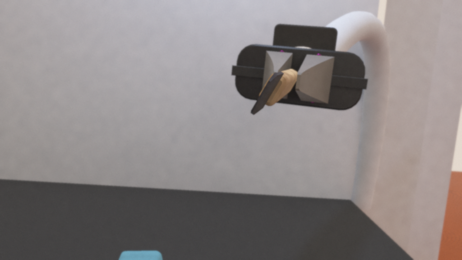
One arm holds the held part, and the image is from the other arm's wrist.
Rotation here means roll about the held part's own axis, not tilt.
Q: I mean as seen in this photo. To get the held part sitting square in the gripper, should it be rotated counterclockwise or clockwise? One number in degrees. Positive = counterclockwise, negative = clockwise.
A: 24.6
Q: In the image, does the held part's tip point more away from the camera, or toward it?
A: Toward
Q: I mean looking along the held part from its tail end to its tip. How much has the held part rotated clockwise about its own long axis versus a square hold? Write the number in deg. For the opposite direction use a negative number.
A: -24.6
